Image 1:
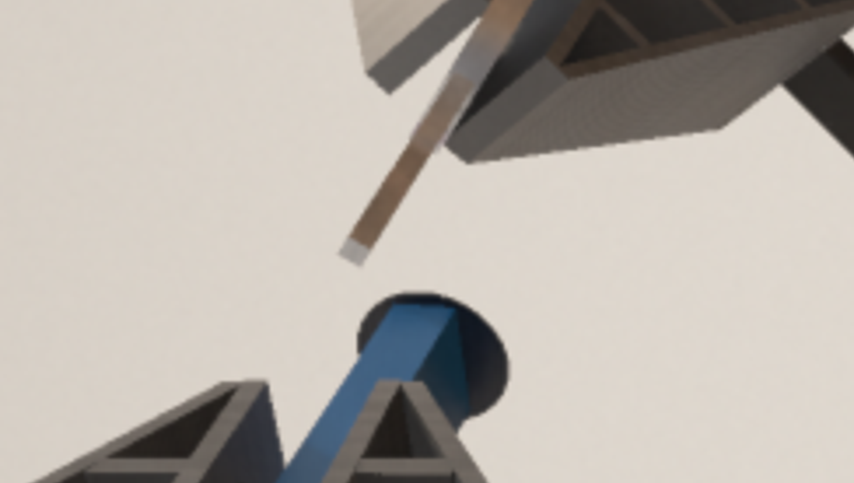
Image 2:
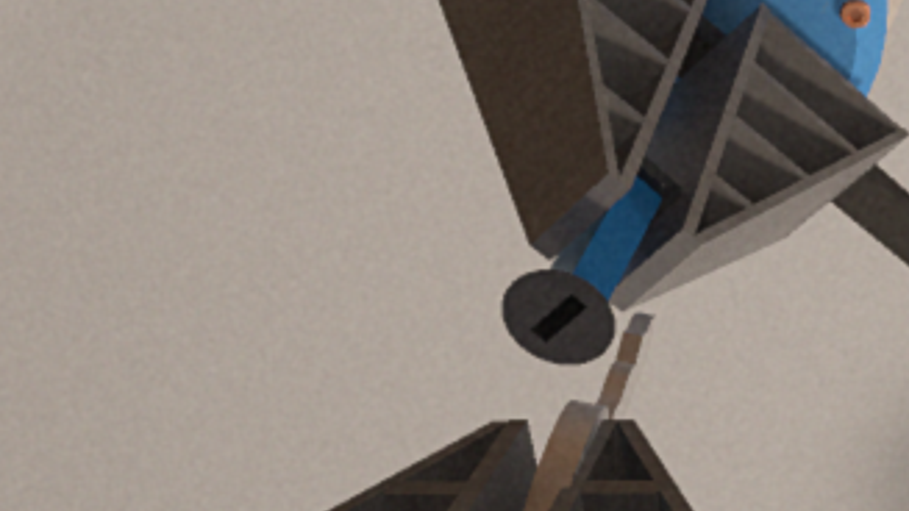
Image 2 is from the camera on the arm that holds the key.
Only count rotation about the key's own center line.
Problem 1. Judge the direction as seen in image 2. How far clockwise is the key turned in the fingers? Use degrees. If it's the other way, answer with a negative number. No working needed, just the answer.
15

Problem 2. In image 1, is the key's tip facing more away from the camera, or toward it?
toward
